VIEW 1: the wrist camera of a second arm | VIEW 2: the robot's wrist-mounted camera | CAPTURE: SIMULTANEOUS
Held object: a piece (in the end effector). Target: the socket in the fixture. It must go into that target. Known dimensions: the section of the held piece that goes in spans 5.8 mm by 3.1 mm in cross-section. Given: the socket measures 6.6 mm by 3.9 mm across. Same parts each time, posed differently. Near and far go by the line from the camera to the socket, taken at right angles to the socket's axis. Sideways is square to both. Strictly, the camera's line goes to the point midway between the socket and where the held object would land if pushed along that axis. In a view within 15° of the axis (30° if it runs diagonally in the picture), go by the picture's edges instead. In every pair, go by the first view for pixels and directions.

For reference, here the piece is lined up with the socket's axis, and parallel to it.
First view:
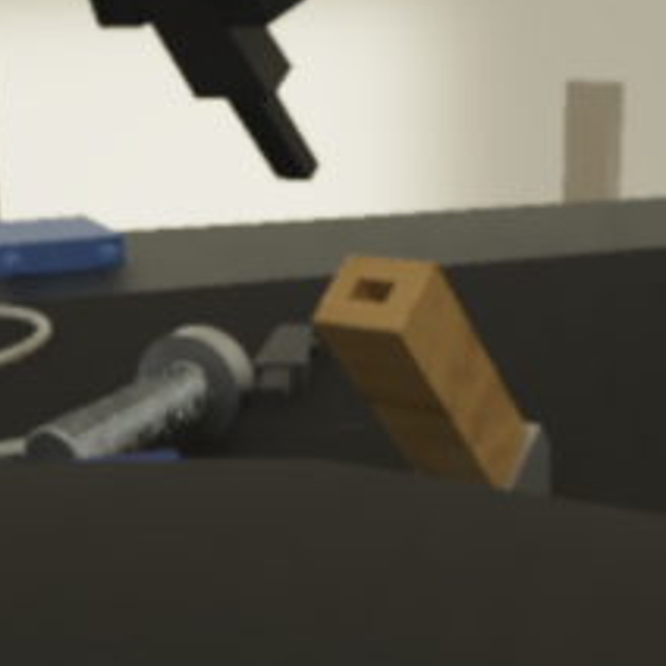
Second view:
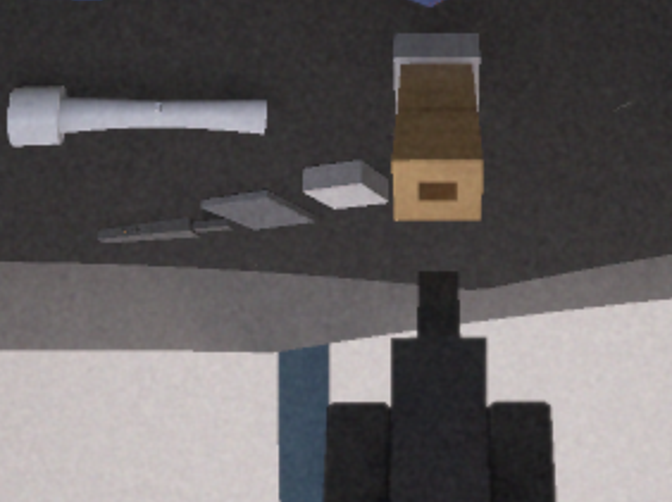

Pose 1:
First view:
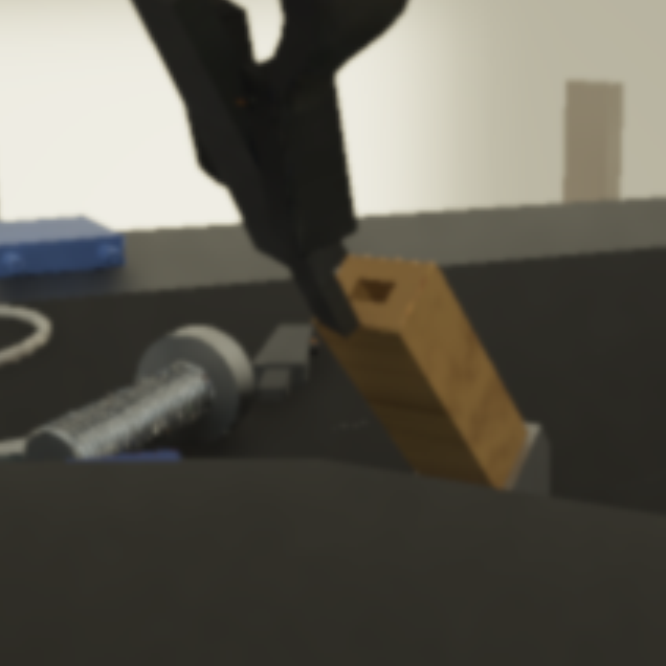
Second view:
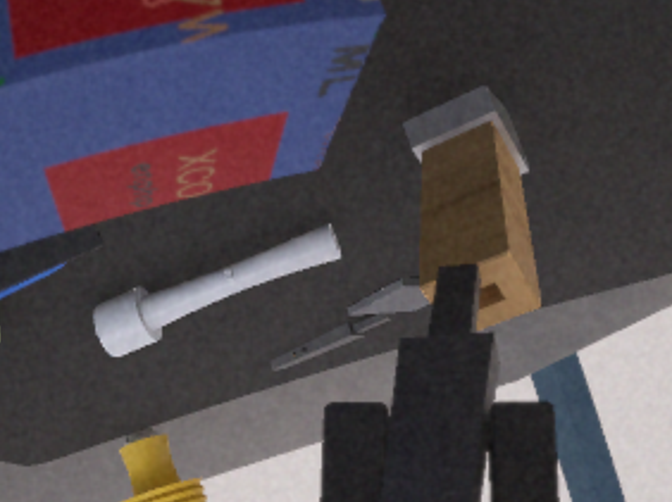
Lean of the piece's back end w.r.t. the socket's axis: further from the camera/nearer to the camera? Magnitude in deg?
5° nearer

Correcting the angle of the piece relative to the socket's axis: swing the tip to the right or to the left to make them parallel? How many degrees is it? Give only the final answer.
4° right

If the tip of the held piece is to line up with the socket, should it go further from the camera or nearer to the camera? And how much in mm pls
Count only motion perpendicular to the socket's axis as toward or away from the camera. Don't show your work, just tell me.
4.8 mm further
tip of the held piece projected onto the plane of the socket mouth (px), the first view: (346, 334)
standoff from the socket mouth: 2.5 mm

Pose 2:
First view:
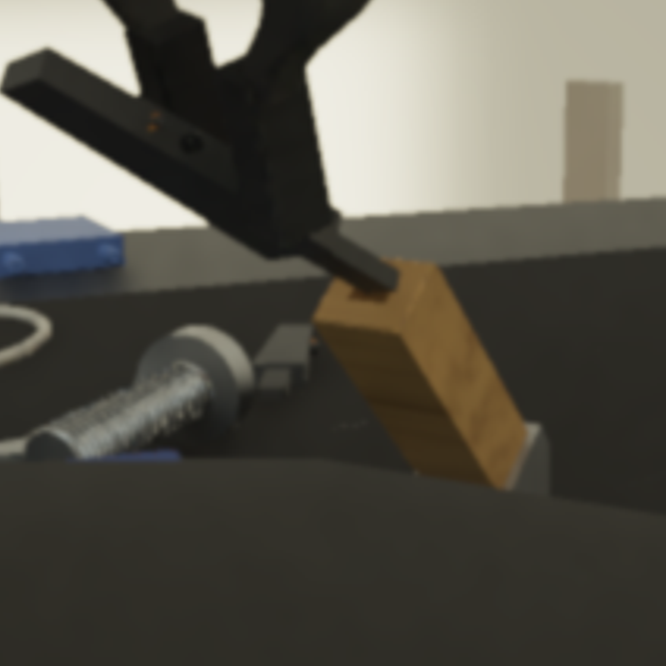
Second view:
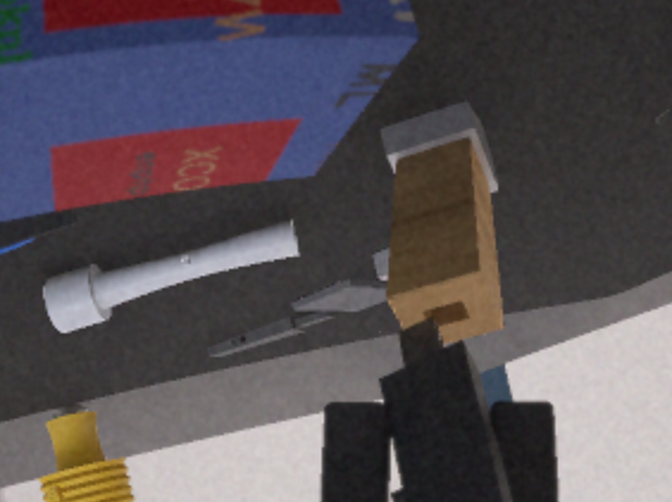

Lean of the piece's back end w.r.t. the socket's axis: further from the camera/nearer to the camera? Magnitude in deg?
1° nearer

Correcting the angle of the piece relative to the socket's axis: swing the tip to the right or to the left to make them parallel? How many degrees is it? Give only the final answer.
21° left

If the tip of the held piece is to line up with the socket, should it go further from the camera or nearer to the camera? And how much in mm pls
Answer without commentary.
3.7 mm further
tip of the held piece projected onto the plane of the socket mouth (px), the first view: (393, 298)
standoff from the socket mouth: 3.3 mm

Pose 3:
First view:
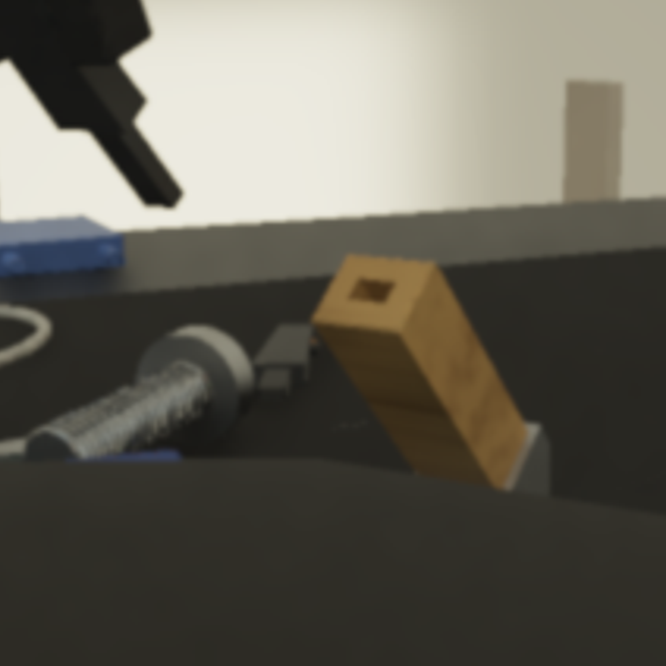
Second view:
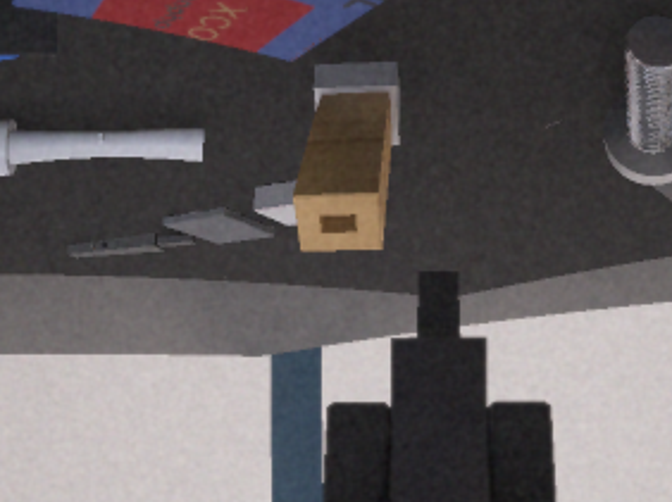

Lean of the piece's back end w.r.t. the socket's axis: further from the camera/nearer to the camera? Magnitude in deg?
0°

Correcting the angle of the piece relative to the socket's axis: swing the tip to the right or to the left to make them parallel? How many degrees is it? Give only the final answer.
0°

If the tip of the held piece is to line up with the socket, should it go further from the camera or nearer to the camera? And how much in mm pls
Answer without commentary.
9.9 mm nearer
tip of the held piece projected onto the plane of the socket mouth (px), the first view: (251, 317)
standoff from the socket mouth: 25.6 mm
